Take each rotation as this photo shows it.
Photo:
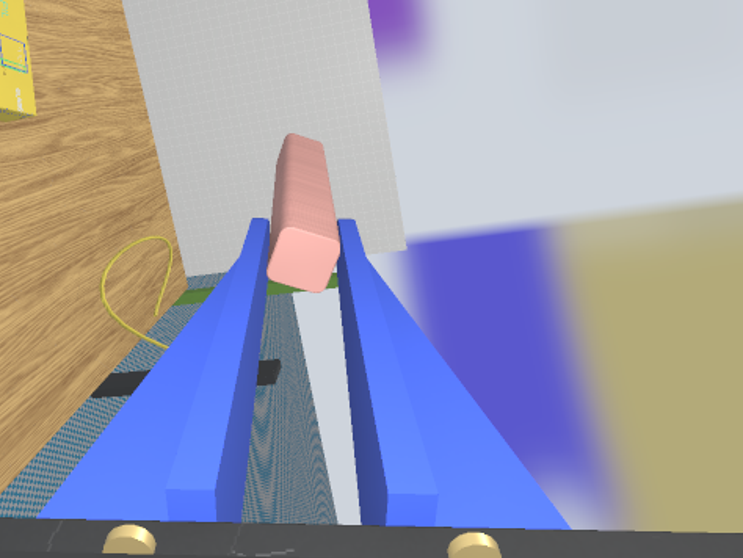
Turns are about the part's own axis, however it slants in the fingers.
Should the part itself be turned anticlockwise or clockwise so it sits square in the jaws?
anticlockwise
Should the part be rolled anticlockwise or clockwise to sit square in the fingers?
anticlockwise
